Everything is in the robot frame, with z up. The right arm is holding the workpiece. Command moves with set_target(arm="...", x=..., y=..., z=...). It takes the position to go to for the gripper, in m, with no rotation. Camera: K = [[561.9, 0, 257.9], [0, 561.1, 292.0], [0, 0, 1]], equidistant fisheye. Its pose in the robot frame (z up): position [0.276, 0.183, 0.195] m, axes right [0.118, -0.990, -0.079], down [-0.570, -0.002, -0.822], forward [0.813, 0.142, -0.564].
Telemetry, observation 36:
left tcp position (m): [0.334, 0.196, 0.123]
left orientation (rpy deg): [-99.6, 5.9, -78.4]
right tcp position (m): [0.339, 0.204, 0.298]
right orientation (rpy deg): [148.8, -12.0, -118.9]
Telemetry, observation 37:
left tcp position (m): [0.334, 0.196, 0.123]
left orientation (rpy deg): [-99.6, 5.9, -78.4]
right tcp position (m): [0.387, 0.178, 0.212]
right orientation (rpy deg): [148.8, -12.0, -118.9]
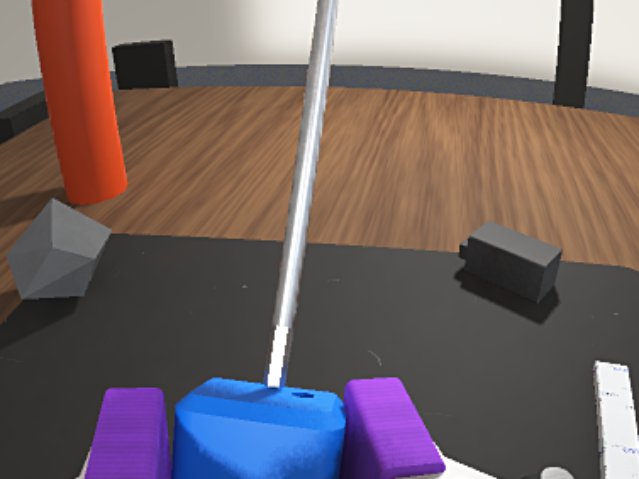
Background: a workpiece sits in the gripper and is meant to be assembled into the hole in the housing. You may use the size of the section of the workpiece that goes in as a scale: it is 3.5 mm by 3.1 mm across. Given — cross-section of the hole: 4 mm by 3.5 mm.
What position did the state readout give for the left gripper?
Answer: [0.334, 0.196, 0.123]

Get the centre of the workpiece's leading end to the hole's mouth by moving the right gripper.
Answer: set_target(arm="right", x=0.385, y=0.173, z=0.212)
